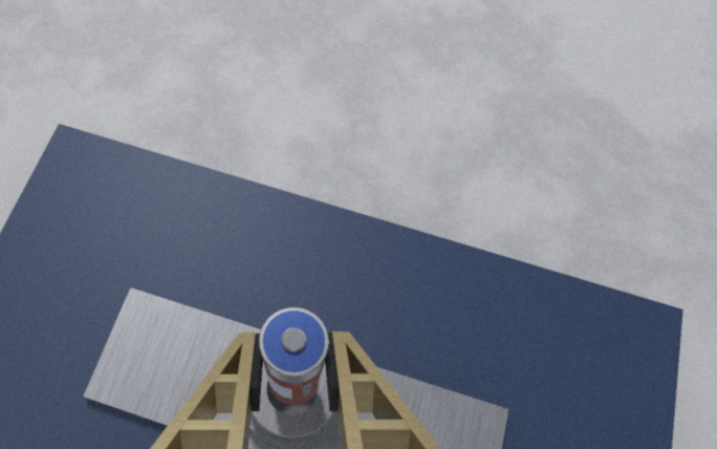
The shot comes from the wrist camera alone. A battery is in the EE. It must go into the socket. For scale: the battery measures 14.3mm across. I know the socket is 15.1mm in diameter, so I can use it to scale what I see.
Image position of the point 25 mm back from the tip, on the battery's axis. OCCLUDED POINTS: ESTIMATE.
(294, 363)

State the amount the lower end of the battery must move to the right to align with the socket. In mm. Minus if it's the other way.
-0.3

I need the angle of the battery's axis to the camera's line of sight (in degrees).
9.0°

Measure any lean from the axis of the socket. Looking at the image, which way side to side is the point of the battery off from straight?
Right

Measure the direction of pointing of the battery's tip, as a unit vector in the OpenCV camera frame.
[0.02, 0.36, 0.93]

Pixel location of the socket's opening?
(291, 389)

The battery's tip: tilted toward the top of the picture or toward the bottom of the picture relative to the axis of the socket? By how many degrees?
up, 0.1°

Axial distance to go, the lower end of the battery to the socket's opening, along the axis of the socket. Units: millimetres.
Hard to tell from nearly end-on: roughly 0 to 13 mm. A side view would settle it.

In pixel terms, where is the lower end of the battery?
(294, 379)

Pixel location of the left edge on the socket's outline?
(266, 389)

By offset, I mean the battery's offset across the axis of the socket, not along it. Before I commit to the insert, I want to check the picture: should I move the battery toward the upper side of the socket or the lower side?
Move it toward the lower side in the picture.

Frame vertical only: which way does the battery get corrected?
Toward the bottom

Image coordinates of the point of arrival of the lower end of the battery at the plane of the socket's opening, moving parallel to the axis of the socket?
(292, 384)
